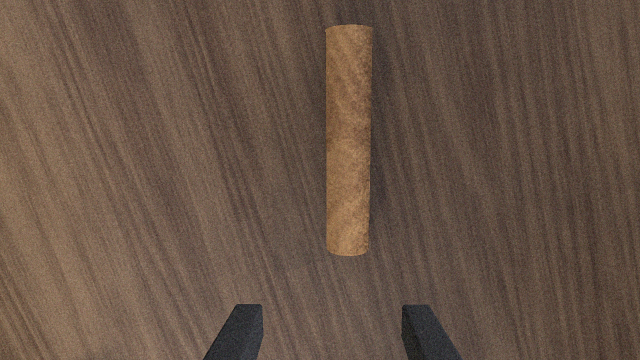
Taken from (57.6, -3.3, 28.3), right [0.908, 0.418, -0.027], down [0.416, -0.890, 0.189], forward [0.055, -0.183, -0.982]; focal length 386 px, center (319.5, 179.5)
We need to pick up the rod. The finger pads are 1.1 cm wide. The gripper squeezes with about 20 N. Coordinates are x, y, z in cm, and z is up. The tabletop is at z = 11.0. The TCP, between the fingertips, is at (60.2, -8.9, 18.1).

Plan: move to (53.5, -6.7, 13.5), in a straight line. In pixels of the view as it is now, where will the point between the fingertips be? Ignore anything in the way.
(196, 140)

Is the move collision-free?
Yes
